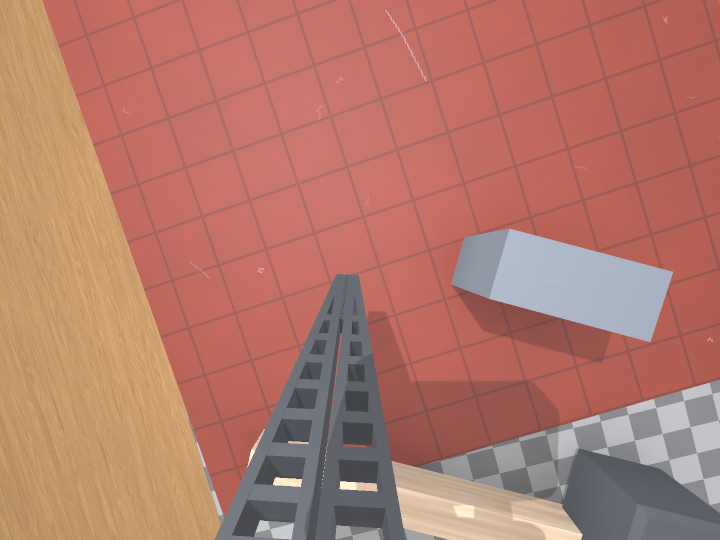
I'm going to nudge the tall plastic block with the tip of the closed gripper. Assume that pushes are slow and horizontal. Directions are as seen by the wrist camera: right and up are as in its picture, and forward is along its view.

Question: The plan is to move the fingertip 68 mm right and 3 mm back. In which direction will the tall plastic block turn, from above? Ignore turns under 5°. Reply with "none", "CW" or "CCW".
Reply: none
